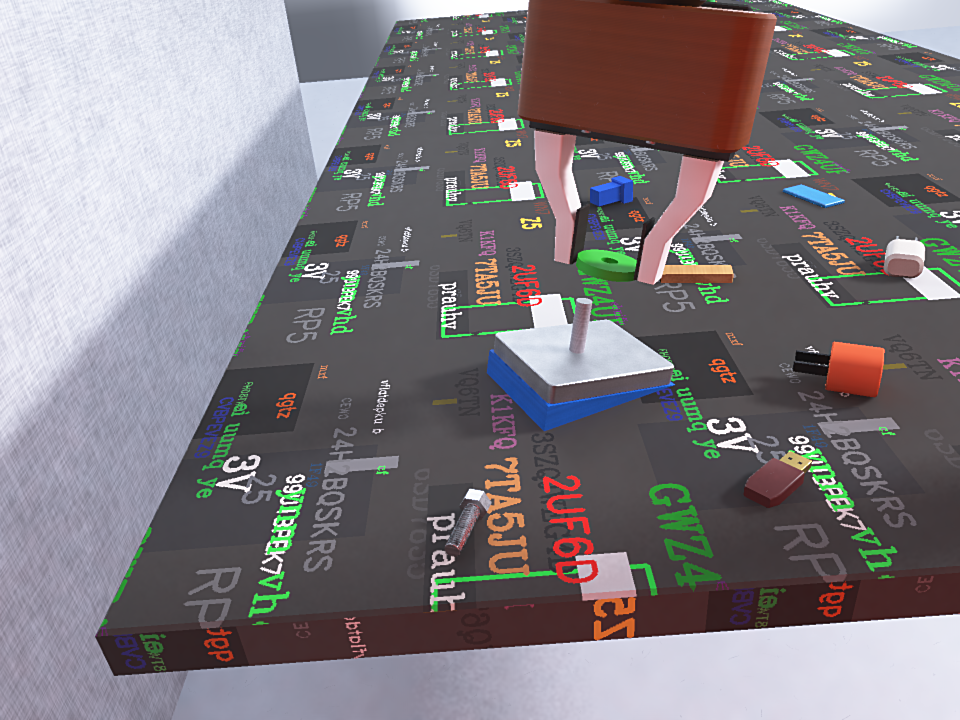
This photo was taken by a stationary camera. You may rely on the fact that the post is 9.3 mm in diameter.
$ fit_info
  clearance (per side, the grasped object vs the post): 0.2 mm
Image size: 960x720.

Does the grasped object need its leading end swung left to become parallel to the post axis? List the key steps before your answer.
Leading end at (607, 270)
10 mm back along its center line: (611, 253)
If it were straight, that would be at (610, 253)
The difference has a component of 0.9 px right
At about 1.83 px/mm, that's 0.9 / 1.83 = 0.5 mm
Its back end leans asin(0.5 / 10) = 3° that way, so its leading end points left
Answer: No
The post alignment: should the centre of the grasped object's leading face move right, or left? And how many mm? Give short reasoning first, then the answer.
Leading end at (607, 270), post at (584, 300)
Gap along the axis ≈ 22.9 mm
Pushed straight on, it lands at (601, 308)
Its miss has a component of 17.9 px right
Scale that way ≈ 1.75 px/mm
Offset = 17.9 / 1.75 = 10.2 mm
Answer: Left, 10.2 mm
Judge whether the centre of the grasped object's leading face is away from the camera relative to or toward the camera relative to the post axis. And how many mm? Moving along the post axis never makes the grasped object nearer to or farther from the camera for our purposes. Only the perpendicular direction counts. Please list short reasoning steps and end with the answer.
Leading end at (607, 270), post at (584, 300)
Gap along the axis ≈ 22.9 mm
Pushed straight on, it lands at (601, 308)
Its miss has a component of 4.8 px toward the camera
Scale that way ≈ 0.63 px/mm
Offset = 4.8 / 0.63 = 7.6 mm
Answer: Toward, 7.6 mm
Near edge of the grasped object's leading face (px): (606, 280)
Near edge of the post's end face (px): (583, 303)
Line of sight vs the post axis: 69 degrees
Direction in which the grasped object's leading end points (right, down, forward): [-0.13, 0.89, 0.44]
